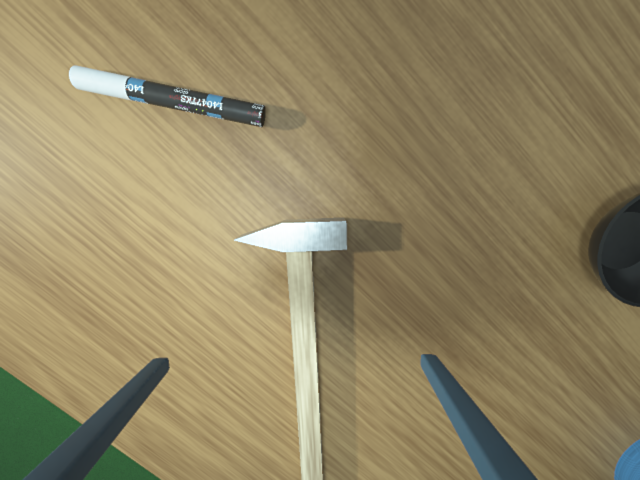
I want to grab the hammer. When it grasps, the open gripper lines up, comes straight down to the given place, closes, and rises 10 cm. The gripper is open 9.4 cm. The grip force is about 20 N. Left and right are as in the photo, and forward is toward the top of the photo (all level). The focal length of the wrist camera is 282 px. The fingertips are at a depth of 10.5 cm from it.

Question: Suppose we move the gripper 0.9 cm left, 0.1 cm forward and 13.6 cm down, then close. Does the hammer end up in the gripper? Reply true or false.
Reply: true

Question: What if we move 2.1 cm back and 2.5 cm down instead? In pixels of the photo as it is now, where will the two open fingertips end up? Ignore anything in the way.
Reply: [201, 369] and [398, 366]

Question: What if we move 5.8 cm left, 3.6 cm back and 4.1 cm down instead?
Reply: [109, 374] and [282, 372]

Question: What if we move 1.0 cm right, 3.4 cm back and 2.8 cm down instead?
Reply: [226, 387] and [415, 384]

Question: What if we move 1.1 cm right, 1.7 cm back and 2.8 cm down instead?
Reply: [226, 358] and [419, 355]

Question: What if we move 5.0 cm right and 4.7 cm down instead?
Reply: [308, 308] and [483, 305]

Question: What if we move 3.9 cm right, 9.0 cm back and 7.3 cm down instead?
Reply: [294, 411] and [429, 409]

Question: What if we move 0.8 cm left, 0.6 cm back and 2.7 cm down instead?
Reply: [182, 337] and [381, 335]

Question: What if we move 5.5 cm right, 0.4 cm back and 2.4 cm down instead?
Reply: [315, 338] and [519, 335]
